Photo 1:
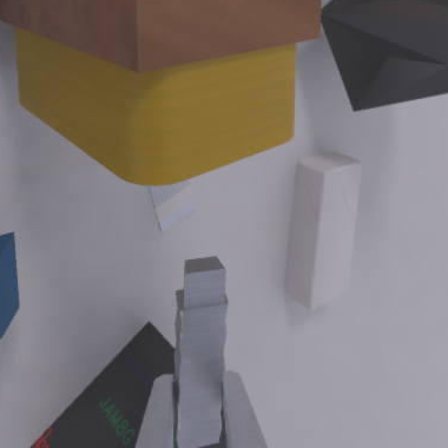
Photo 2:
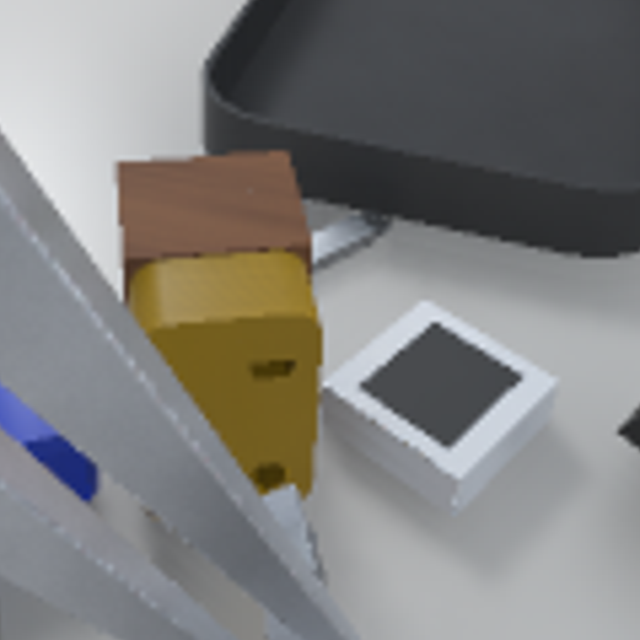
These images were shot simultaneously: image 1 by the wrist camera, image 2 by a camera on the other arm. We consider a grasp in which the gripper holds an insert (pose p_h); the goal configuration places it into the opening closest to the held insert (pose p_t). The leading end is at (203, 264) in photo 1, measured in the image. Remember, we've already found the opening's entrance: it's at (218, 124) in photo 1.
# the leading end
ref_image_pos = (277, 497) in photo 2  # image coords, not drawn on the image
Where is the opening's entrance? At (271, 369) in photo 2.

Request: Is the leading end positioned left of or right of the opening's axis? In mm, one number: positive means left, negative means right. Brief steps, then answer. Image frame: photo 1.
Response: Leading end at (203, 264), opening at (218, 124)
Gap along the axis ≈ 29.5 mm
Pushed straight in, it lands at (202, 127)
Its miss has a component of 16.4 px left
Scale that way ≈ 5.09 px/mm
Offset = 16.4 / 5.09 = 3.2 mm
Final answer: 3.2
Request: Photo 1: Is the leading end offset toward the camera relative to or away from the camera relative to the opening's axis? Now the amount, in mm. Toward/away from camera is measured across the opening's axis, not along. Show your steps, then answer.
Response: Photo 1: leading end at (203, 264), opening at (218, 124)
Photo 2: leading end at (277, 497), opening at (271, 369)
Let g be the gap along the axis, d the offset away from photo 1's camera, and s the offset to the right in photo 1
s ≈ -3.2 mm
In photo 1 it looks 28.2 mm out along the axis: 0.94 g - 0.35 d - 0.01 s = 28.2
In photo 2 it looks 21.8 mm out along the axis: 0.73 g + 0.59 d - 0.34 s = 21.8
Solving: g = 29.5 mm, d = -1.3 mm
Final answer: Toward, 1.3 mm
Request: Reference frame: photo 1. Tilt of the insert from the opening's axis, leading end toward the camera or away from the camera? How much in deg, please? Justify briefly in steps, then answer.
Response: Leading end at (203, 264)
30 mm back along its center line: (198, 383)
If it were straight, that would be at (203, 391)
The difference has a component of 8.2 px away from the camera
At about 4.11 px/mm, that's 8.2 / 4.11 = 2.0 mm
Its rear end leans asin(2.0 / 30) = 4° that way, so its leading end points toward the camera
Final answer: Toward, 4 degrees
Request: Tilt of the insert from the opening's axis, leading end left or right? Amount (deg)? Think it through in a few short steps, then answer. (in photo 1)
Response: Leading end at (203, 264)
30 mm back along its center line: (198, 383)
If it were straight, that would be at (203, 391)
The difference has a component of 5.9 px left
At about 4.62 px/mm, that's 5.9 / 4.62 = 1.3 mm
Its rear end leans asin(1.3 / 30) = 2° that way, so its leading end points right
Final answer: Right, 2 degrees
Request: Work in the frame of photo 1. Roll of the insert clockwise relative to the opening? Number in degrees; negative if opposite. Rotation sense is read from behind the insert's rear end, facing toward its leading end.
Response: -25
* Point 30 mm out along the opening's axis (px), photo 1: (218, 261)
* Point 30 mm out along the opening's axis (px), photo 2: (297, 494)
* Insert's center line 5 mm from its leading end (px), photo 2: (281, 522)
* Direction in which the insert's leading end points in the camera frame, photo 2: [-0.18, -0.64, 0.75]
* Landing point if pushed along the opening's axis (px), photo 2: (254, 374)
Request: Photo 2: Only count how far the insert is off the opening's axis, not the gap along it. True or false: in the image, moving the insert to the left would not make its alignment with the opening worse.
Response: False
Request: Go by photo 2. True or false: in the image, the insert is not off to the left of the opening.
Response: False
